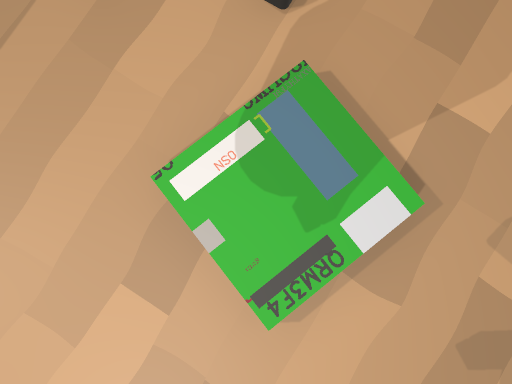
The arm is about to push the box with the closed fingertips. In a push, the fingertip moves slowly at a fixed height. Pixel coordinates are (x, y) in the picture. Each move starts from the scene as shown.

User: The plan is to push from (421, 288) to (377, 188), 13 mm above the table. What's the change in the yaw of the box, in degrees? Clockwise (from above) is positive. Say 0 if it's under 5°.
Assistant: -18

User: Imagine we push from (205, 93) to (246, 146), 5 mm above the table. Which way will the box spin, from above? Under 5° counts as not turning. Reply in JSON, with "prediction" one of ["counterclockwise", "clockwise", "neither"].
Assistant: {"prediction": "neither"}

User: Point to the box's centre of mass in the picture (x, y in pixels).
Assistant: (285, 192)

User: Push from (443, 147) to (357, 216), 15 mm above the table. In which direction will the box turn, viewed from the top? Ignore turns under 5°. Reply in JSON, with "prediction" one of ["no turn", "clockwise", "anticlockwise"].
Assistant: {"prediction": "clockwise"}

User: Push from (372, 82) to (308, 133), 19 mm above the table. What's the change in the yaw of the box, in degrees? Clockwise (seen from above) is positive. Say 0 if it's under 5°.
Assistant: -8

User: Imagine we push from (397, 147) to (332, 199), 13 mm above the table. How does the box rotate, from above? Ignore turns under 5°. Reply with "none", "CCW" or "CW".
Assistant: CW

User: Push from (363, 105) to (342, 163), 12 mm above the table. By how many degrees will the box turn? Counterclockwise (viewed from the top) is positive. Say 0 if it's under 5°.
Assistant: -13

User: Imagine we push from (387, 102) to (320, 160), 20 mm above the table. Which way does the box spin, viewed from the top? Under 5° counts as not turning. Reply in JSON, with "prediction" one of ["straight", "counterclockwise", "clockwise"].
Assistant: {"prediction": "straight"}

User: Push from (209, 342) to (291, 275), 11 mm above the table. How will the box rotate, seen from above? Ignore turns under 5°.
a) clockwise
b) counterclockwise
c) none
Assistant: b

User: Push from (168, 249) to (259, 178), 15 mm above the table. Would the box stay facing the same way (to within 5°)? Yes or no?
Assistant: No
